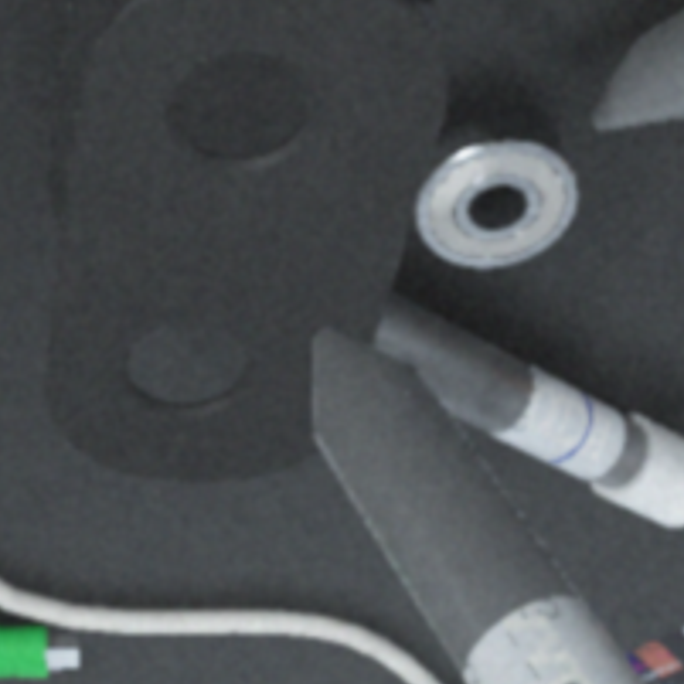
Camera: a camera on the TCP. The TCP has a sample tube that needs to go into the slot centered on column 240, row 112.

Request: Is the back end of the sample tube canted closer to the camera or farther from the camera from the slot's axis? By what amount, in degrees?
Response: 2° closer
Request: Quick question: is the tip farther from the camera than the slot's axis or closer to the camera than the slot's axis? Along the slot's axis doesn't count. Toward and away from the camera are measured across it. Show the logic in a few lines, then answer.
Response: Tip at (326, 338), slot at (240, 112)
Gap along the axis ≈ 17.7 mm
Pushed straight in, it lands at (306, 212)
Its miss has a component of 108.4 px farther from the camera
Scale that way ≈ 7.78 px/mm
Offset = 108.4 / 7.78 = 13.9 mm
Answer: Farther
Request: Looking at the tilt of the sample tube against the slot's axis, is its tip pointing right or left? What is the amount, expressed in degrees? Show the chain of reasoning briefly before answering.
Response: Tip at (326, 338)
30 mm back along its center line: (474, 566)
If it were straight, that would be at (372, 601)
The difference has a component of 106.1 px right
At about 12.14 px/mm, that's 106.1 / 12.14 = 8.7 mm
Its back end leans asin(8.7 / 30) = 17° that way, so its tip points left
Answer: 17° left
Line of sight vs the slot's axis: 39°
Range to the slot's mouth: 16.0 cm
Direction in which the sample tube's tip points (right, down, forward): [-0.55, -0.55, 0.63]
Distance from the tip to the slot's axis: 14.9 mm
